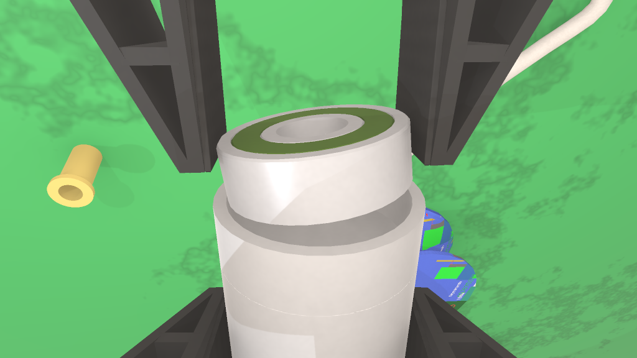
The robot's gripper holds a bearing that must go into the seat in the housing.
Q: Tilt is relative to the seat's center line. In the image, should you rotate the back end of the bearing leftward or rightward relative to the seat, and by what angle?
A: Rightward, 8°
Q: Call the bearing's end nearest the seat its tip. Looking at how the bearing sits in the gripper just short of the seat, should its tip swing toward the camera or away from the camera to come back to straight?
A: Its tip should swing 4° away from the camera.
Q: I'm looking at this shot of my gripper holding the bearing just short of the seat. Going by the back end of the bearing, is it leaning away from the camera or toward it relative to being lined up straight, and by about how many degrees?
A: Away from the camera, 4°
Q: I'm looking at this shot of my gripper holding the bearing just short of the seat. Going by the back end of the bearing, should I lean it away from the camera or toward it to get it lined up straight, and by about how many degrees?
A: Toward the camera, 4°
